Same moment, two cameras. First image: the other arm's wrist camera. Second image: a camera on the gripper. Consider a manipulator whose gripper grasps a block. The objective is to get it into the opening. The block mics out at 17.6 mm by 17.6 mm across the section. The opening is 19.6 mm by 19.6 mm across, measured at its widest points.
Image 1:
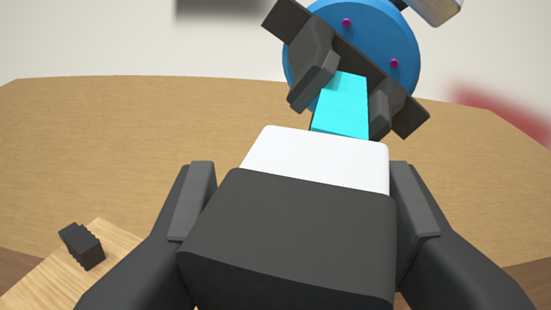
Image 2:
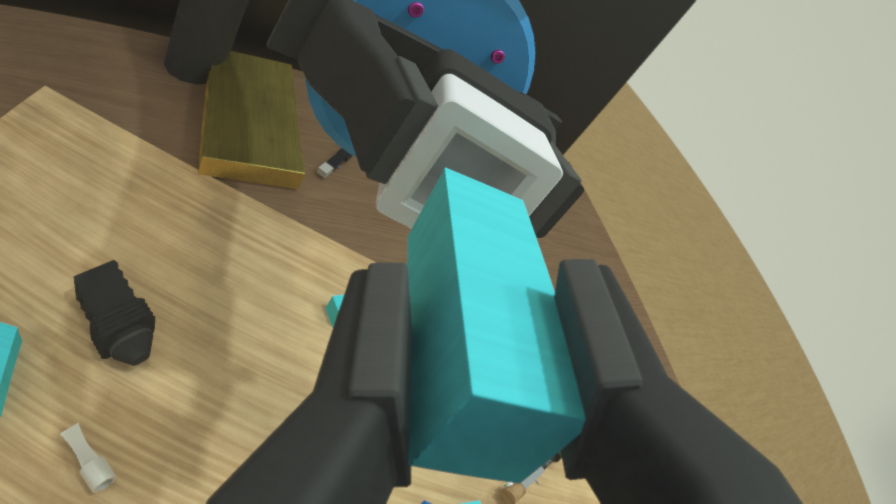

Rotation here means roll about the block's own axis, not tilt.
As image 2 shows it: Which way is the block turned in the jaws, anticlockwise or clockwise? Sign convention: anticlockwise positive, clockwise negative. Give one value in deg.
-27
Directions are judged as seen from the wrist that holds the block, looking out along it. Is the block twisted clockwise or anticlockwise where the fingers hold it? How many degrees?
27 deg clockwise
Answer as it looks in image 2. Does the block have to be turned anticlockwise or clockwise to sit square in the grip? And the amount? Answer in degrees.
27 deg anticlockwise
